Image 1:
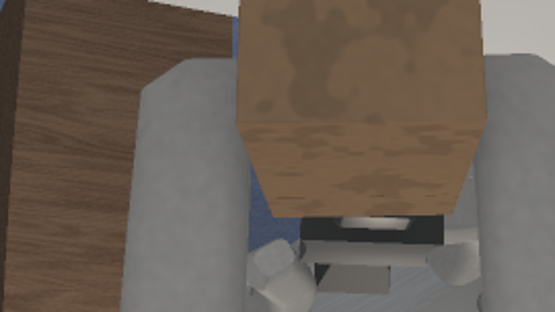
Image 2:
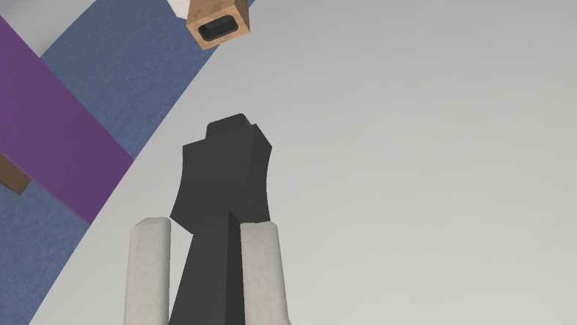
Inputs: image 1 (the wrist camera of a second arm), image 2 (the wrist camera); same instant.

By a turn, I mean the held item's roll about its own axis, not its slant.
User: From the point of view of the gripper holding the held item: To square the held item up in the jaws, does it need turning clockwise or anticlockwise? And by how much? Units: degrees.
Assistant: Clockwise, 31°
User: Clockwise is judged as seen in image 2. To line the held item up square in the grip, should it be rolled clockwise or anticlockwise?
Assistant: Clockwise
